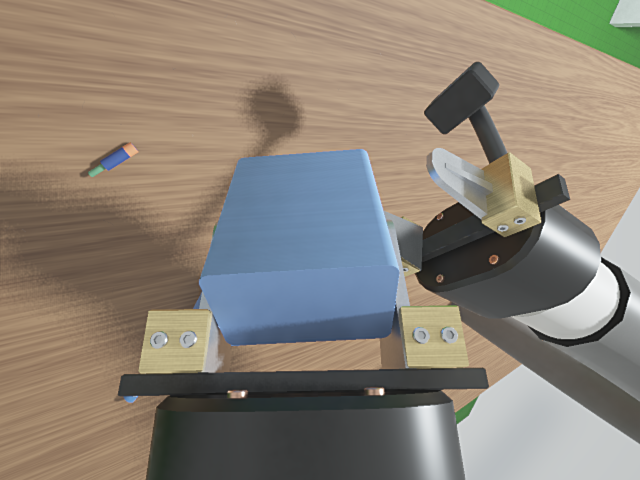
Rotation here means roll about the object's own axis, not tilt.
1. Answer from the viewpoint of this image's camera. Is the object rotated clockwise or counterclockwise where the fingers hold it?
counterclockwise

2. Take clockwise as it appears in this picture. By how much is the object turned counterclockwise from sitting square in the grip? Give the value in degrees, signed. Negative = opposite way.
5

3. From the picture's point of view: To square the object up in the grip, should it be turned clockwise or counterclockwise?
clockwise

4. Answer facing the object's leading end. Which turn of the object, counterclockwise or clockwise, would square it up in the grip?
counterclockwise
